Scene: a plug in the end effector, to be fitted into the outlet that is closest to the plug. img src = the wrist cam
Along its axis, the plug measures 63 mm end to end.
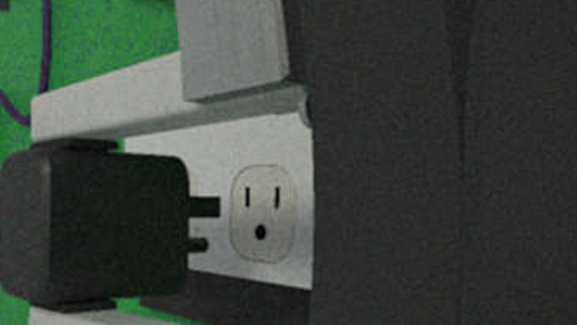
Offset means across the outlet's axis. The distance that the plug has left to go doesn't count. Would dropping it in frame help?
No
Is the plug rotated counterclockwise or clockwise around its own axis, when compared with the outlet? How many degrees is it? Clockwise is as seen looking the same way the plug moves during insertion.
counterclockwise, 3°
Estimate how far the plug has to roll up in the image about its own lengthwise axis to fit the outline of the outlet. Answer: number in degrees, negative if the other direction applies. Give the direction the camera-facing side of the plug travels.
-3
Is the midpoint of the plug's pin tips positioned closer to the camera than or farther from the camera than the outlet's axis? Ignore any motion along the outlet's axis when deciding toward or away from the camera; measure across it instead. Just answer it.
farther
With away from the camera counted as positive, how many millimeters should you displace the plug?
-3 mm
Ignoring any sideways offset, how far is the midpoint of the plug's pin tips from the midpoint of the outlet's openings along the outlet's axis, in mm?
25 mm
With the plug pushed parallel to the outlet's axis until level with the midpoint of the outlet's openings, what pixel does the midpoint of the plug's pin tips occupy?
(255, 223)
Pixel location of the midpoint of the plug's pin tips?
(205, 225)
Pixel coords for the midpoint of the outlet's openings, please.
(261, 213)
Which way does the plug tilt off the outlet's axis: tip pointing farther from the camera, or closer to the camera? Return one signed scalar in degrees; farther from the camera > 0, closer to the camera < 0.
-5
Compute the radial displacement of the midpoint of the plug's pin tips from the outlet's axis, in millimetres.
4 mm
